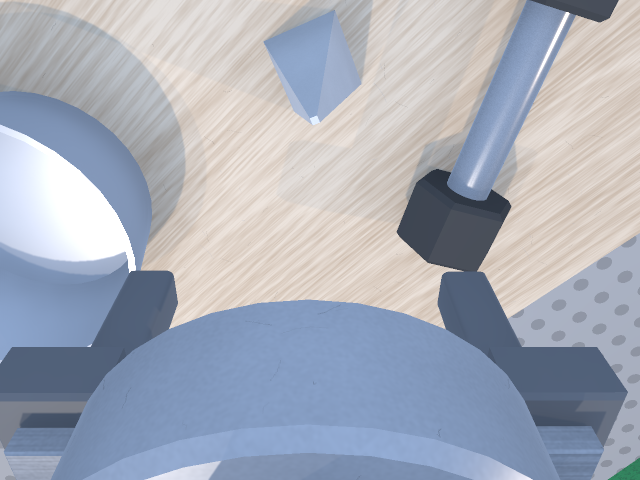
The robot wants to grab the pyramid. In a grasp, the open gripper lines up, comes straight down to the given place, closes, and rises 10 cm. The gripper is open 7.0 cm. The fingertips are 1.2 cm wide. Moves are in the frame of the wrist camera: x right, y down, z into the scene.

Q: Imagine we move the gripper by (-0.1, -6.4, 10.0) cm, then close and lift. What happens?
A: It slips out as the fingers close.

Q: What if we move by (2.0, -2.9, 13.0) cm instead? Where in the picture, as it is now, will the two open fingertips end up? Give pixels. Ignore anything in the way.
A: (285, 208) and (421, 209)

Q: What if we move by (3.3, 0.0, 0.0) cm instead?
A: (301, 287) and (562, 288)

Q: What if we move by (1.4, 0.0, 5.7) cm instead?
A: (256, 273) and (442, 274)

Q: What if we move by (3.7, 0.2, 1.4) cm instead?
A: (316, 288) and (553, 289)

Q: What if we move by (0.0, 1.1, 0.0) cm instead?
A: (176, 329) and (438, 329)

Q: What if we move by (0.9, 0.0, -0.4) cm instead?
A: (206, 289) and (475, 289)

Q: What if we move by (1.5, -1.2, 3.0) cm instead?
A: (249, 243) and (465, 244)
